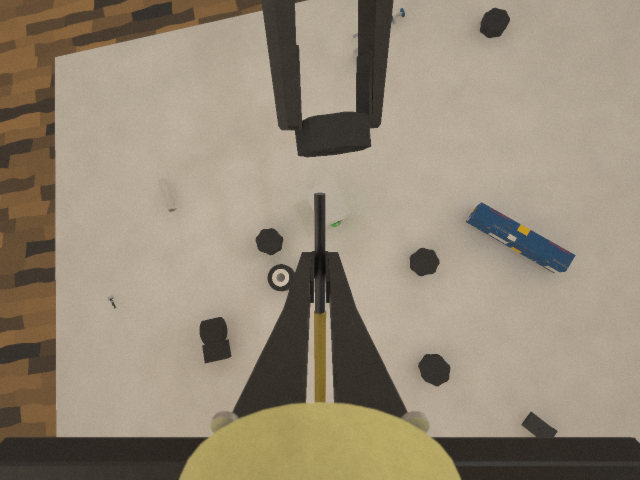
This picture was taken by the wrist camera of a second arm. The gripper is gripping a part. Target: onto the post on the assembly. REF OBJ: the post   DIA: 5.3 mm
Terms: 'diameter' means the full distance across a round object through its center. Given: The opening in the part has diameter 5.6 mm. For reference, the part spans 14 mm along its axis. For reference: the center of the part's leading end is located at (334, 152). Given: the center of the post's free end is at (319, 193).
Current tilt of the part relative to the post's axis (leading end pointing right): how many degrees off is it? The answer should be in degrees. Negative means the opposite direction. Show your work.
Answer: Leading end at (334, 152)
10 mm back along its center line: (331, 128)
If it were straight, that would be at (334, 128)
The difference has a component of 2.7 px left
At about 2.27 px/mm, that's 2.7 / 2.27 = 1.2 mm
Its tail end leans asin(1.2 / 10) = 7° that way, so its leading end points right
=> 7

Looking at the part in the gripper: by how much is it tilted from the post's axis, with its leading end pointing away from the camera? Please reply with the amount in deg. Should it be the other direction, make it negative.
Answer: -11

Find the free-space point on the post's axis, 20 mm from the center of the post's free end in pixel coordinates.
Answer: (319, 148)

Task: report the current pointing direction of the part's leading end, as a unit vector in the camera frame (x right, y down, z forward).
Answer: [0.12, 0.98, 0.16]

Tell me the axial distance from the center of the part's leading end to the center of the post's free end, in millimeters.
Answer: 18.3

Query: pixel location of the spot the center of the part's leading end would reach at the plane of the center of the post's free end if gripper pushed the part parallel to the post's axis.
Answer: (333, 192)
